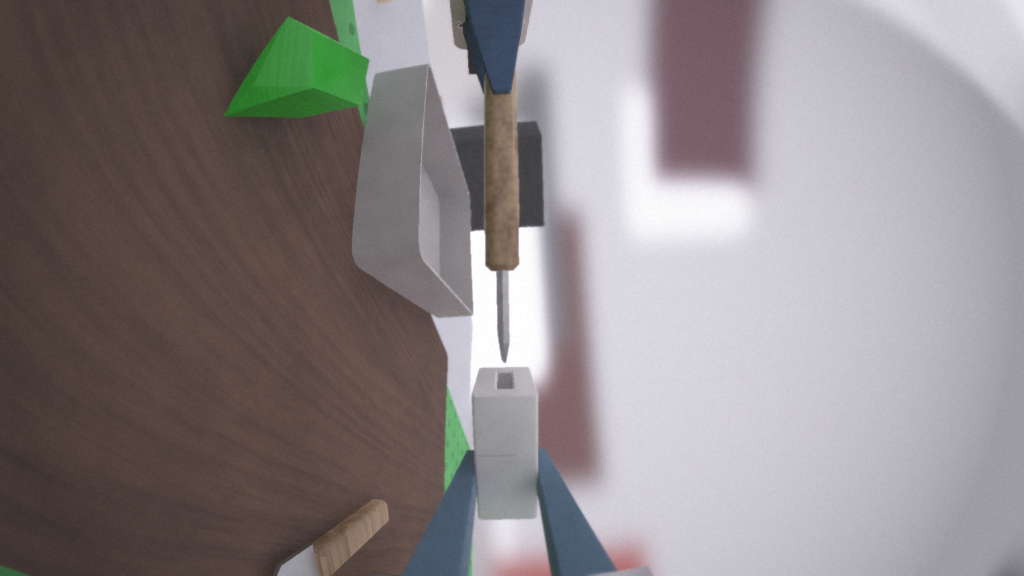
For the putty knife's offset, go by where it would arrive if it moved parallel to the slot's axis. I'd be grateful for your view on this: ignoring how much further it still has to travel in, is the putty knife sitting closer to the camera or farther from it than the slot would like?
farther
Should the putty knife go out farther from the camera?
No
